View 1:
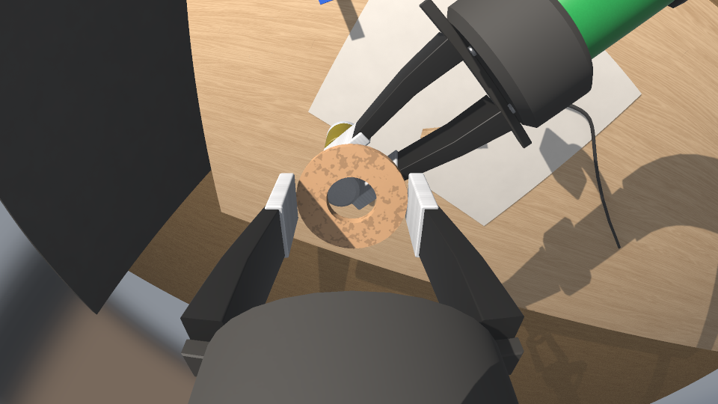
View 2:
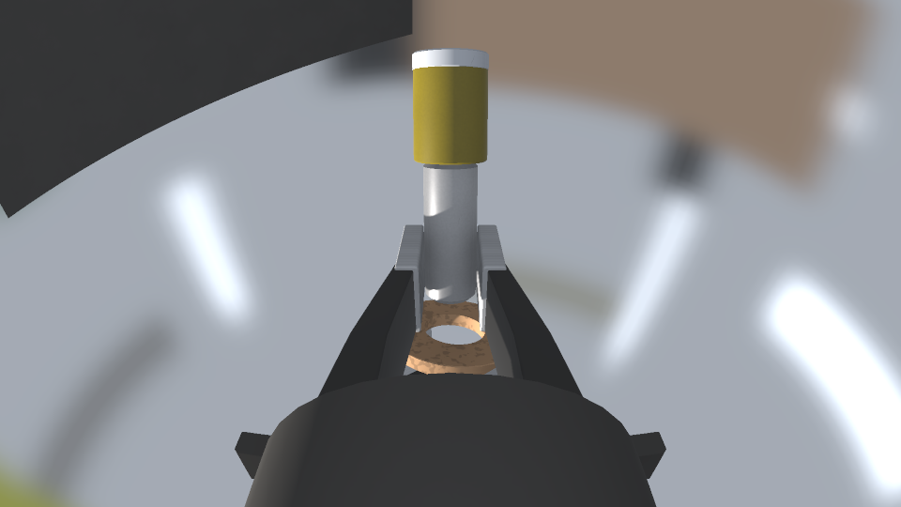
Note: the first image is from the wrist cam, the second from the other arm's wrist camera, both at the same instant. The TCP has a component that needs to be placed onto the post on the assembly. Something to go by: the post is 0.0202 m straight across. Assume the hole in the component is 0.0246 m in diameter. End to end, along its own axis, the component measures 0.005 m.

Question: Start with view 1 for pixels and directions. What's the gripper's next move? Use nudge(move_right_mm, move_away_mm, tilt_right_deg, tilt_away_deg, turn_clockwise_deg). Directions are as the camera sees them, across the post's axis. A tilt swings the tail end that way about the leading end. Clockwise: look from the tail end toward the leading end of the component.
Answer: nudge(-5.9, 3.6, 4, 4, 0)
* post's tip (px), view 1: (340, 192)
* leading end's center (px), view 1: (352, 196)
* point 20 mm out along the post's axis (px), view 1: (339, 211)
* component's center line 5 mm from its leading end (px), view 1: (351, 200)
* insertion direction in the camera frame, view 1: [-0.02, -0.48, 0.88]
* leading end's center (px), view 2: (454, 328)
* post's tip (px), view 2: (450, 295)
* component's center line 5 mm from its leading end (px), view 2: (453, 339)
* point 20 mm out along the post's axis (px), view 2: (450, 338)
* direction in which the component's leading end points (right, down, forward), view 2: [0.09, -0.94, -0.32]
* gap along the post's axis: 11.5 mm
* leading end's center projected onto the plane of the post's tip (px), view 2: (454, 302)
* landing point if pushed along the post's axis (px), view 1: (352, 186)

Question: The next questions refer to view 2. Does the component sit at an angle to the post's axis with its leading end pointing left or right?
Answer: right

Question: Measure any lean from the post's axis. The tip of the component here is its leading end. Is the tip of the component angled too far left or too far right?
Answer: Too far right
